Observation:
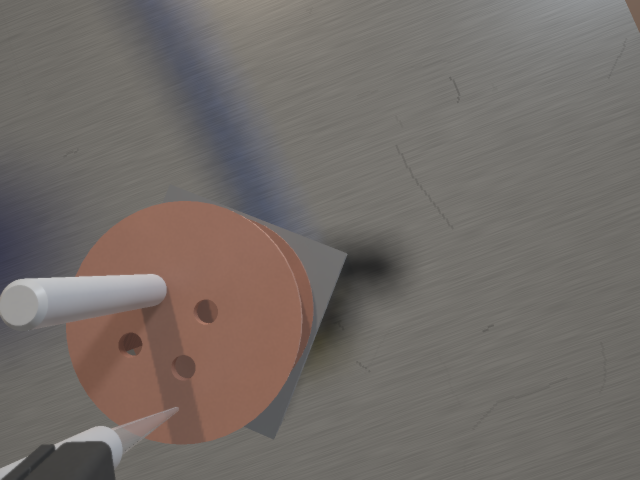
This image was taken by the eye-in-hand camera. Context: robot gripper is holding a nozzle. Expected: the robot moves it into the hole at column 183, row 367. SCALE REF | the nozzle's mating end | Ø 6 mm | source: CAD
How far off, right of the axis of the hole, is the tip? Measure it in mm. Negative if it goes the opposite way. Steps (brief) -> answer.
Tip at [176, 409], hole at [183, 367]
Gap along the axis ≈ 6.3 mm
Pushed straight in, it lands at [185, 402]
Its miss has a component of 3.0 px right
Scale that way ≈ 3.7 px/mm
Offset = 3.0 / 3.7 = 0.8 mm
Answer: 0.8
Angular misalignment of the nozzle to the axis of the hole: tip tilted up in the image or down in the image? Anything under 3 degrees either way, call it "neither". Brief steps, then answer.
Tip at [176, 409]
20 mm back along its center line: [139, 429]
If it were straight, that would be at [141, 437]
The difference has a component of 7.8 px up in the image
At about 4.92 px/mm, that's 7.8 / 4.92 = 1.6 mm
Its tail end leans asin(1.6 / 20) = 5° that way, so its tip points down in the image
Answer: down
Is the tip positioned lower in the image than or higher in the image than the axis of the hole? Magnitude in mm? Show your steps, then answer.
Tip at [176, 409], hole at [183, 367]
Gap along the axis ≈ 6.3 mm
Pushed straight in, it lands at [185, 402]
Its miss has a component of 34.4 px down in the image
Scale that way ≈ 3.86 px/mm
Offset = 34.4 / 3.86 = 8.9 mm
Answer: 8.9 mm lower
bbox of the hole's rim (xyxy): [171, 355, 195, 380]
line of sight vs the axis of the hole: 23 degrees
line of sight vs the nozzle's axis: 24 degrees
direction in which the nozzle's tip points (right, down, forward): [0.09, 0.16, 0.98]
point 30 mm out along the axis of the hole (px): [130, 398]
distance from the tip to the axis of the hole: 8.9 mm
